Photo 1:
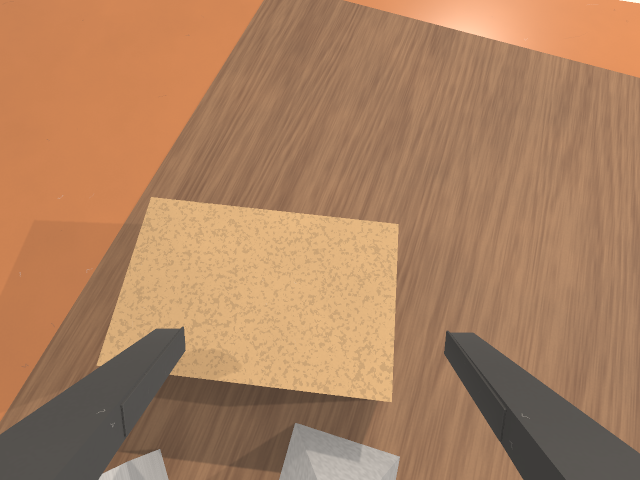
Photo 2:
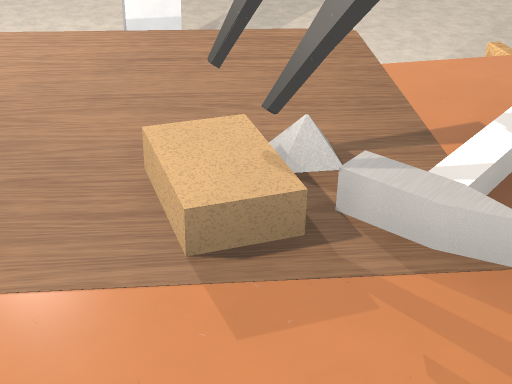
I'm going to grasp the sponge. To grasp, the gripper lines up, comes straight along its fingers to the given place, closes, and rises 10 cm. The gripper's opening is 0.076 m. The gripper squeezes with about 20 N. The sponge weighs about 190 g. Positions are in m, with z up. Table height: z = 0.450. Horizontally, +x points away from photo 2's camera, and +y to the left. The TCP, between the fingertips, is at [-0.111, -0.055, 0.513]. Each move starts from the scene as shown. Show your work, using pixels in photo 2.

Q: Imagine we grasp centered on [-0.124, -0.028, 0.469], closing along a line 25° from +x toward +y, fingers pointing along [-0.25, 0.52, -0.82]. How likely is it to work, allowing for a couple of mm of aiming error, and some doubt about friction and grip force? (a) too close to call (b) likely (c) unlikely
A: Open fingertips: [172, 135] and [216, 186]
Their height above the table: 0.019 m
Way in: a finger hits the sponge at [235, 165].
Answer: c

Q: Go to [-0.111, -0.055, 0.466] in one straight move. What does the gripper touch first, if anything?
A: Path of the gripper's tip: [238, 85] to [238, 153]
Height above the table: 0.063 m to 0.016 m
After 0.031 m, a finger hits the sponge at [268, 158].
Answer: The sponge
